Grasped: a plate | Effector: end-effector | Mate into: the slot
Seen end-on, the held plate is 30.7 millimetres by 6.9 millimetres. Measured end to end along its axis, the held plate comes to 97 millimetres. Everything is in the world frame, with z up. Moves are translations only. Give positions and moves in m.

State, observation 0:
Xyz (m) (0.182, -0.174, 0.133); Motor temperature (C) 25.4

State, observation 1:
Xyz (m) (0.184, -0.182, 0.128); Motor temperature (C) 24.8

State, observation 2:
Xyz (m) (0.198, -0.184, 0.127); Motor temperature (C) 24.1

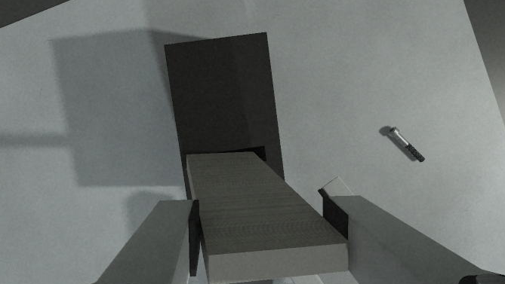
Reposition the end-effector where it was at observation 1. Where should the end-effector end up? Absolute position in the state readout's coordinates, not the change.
(0.184, -0.182, 0.128)
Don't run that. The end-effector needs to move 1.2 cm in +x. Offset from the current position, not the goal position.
(0.012, 0.000, 0.000)
